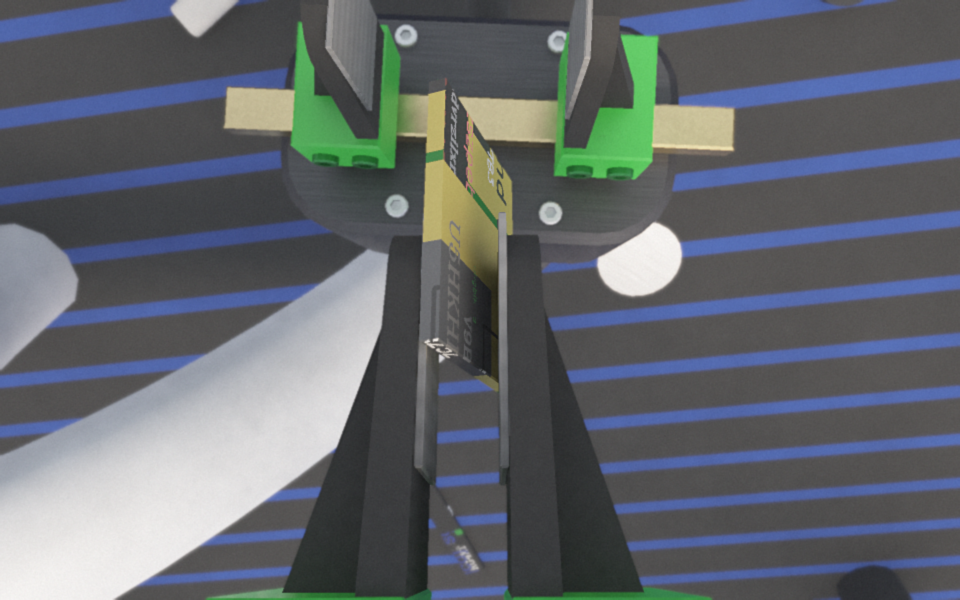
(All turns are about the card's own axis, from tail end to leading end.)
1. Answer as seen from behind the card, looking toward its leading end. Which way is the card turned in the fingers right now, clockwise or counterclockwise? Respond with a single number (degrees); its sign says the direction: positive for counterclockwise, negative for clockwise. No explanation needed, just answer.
20
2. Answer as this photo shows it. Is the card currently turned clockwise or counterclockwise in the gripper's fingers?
Counterclockwise
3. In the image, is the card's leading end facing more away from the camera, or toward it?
Away
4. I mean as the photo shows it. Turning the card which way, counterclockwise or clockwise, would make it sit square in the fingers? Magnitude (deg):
Clockwise, 20°
